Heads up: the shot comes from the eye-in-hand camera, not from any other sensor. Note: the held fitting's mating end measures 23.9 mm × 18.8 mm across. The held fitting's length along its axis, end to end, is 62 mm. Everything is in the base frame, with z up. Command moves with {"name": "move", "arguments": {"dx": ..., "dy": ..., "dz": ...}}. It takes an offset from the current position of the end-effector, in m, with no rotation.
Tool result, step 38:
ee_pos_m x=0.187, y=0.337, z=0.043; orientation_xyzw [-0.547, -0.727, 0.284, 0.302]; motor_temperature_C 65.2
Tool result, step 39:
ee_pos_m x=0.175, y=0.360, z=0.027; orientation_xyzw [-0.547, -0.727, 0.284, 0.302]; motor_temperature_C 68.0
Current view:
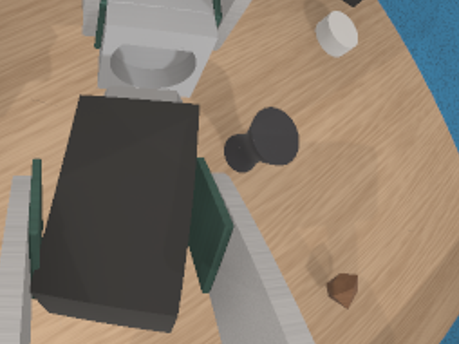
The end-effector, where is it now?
x=0.175, y=0.360, z=0.027
